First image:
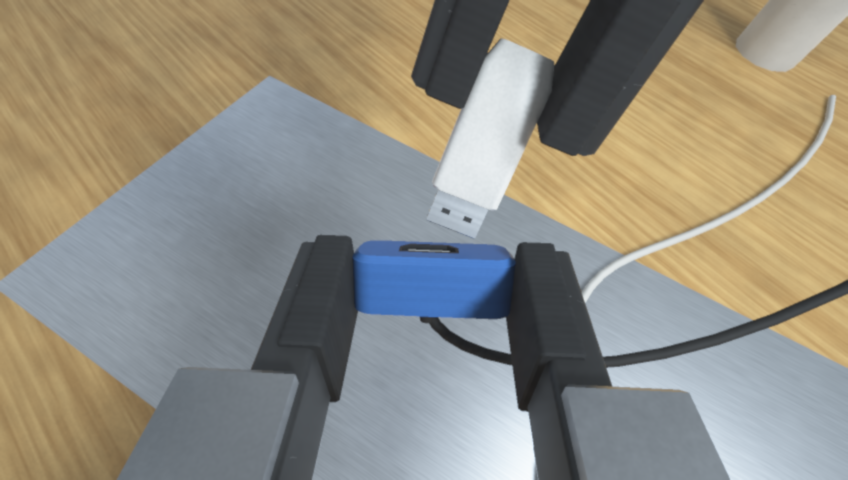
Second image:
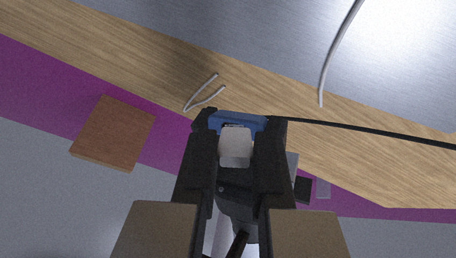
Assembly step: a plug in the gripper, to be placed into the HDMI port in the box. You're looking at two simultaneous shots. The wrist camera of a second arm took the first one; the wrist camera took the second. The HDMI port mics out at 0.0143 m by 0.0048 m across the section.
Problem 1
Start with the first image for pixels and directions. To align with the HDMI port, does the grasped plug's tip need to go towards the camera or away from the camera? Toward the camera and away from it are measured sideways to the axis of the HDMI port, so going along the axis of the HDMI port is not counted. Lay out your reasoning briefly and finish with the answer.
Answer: The first image: tip at (450, 227), HDMI port at (429, 248)
The second image: tip at (236, 127), HDMI port at (231, 127)
Let g be the gap along the axis, d the offset away from the first image's camera, and s the offset to the right in the first image
s ≈ 5.5 mm
In the first image it looks 5.8 mm out along the axis: 0.94 g + 0.34 d - 0.01 s = 5.8
In the second image it looks -2.1 mm out along the axis: 0.49 g - 0.64 d - 0.59 s = -2.1
Solving: g = 5.4 mm, d = 2.3 mm
So: towards

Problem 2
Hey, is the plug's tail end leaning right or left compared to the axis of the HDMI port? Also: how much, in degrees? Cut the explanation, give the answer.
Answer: right, 20°
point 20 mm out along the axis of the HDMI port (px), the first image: (431, 174)
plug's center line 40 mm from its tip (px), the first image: (514, 78)
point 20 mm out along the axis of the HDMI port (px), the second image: (219, 137)
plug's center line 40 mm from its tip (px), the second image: (234, 155)
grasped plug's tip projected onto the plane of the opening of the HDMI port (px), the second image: (238, 125)
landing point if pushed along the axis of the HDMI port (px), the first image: (449, 246)

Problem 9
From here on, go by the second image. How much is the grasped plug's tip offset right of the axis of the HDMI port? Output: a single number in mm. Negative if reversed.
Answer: 5.6

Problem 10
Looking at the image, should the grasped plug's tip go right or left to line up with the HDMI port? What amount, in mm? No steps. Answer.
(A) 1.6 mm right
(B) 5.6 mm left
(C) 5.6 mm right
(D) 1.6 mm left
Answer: B

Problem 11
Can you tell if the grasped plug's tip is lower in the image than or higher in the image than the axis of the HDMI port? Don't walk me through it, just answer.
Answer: higher

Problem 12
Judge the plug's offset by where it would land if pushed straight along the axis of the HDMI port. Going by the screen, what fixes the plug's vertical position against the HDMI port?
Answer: Bring it lower
